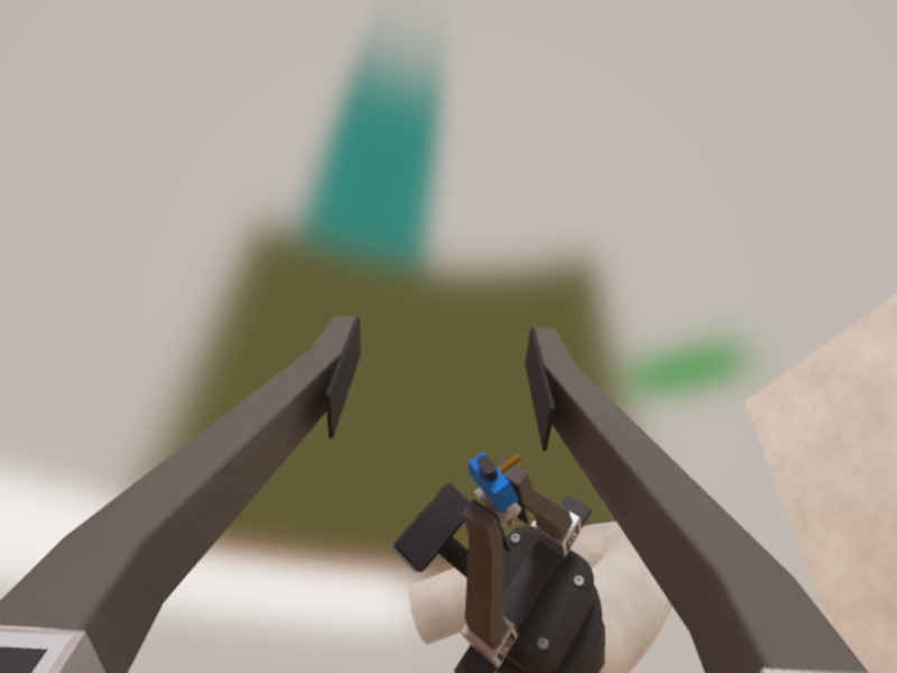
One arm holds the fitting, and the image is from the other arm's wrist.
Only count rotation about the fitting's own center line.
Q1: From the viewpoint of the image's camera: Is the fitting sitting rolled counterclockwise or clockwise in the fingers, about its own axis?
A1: Clockwise

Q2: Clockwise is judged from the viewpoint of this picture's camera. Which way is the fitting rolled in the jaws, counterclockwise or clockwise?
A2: Clockwise

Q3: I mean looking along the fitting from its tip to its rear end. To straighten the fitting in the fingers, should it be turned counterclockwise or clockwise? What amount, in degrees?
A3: Counterclockwise, 18 deg

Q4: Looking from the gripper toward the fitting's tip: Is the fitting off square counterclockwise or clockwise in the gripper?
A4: Counterclockwise
